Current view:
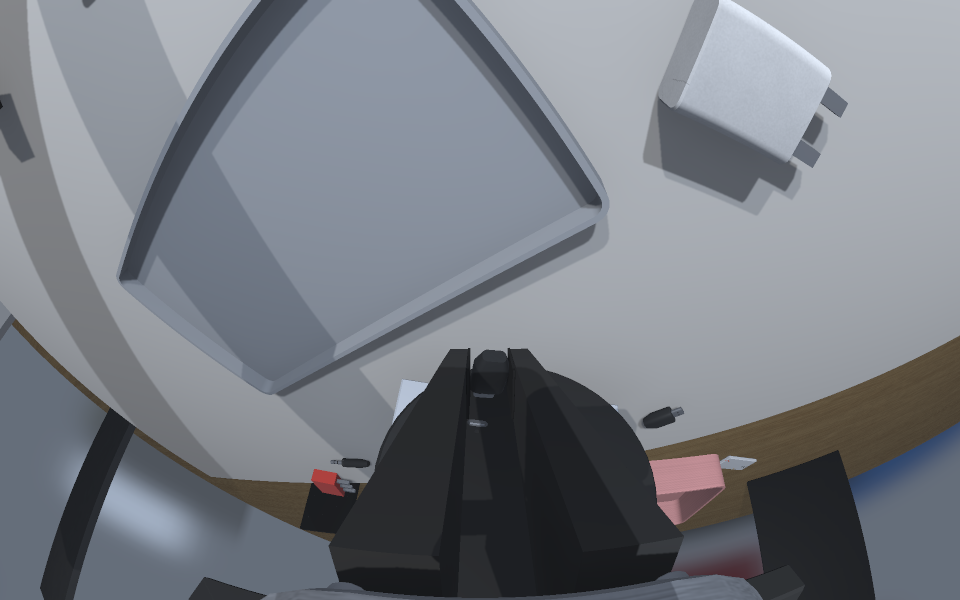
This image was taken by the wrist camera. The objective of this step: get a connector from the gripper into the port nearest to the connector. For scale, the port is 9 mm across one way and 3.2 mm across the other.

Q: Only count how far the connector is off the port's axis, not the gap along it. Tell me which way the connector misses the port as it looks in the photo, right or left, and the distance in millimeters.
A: Left, 1 millimeter
